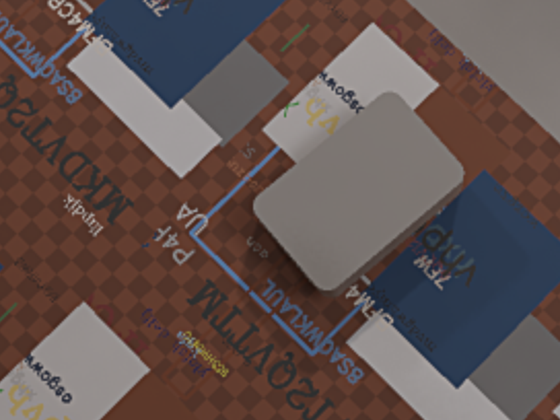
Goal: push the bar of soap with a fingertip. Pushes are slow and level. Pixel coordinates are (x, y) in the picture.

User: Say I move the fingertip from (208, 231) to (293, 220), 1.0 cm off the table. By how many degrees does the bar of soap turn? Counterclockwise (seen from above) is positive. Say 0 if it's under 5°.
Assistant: 0
